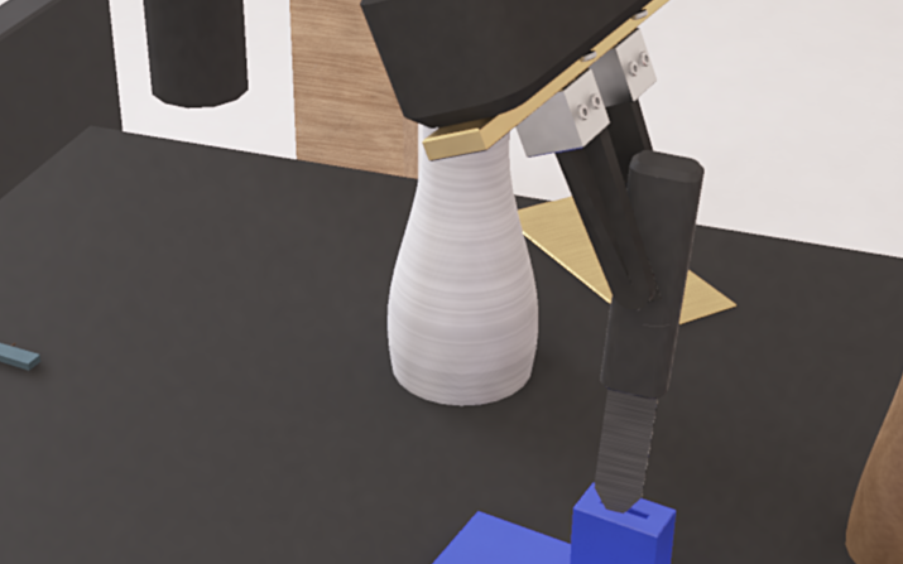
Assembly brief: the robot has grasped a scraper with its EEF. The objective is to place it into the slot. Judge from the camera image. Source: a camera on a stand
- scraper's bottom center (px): [614, 511]
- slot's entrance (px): [624, 508]
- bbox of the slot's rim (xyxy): [600, 498, 649, 518]
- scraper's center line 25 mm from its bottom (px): [624, 449]
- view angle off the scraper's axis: 51 deg
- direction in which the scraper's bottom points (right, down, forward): [-0.08, 0.84, 0.53]
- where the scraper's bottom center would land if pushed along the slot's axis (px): [614, 516]

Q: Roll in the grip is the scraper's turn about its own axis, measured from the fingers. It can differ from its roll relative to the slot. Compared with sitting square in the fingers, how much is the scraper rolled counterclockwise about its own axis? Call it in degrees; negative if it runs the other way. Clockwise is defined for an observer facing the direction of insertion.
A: 12

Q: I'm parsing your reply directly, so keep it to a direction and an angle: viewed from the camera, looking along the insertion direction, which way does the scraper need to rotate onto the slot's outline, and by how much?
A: clockwise 12°

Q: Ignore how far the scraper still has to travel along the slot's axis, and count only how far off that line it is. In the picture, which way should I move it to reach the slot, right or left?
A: right

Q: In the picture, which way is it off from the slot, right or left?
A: left

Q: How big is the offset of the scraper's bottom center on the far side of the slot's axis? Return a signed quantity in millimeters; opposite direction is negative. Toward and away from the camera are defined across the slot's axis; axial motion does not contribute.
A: -4.8

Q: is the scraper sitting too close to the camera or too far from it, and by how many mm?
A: too close to the camera, 4.8 mm

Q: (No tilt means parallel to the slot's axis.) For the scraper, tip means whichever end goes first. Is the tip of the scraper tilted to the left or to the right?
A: The tip is tilted to the left.

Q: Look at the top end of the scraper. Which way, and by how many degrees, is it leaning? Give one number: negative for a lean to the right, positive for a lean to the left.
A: -3°
